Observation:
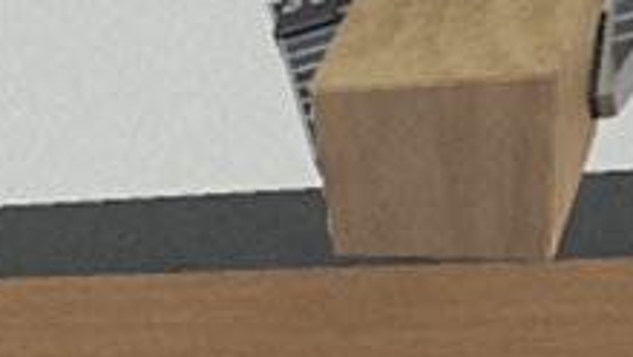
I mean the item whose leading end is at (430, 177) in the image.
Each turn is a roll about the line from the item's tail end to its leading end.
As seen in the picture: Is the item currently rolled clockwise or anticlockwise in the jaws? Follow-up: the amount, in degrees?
9.1° clockwise

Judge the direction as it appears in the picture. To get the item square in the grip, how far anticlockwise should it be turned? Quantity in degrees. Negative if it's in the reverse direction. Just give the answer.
9.1
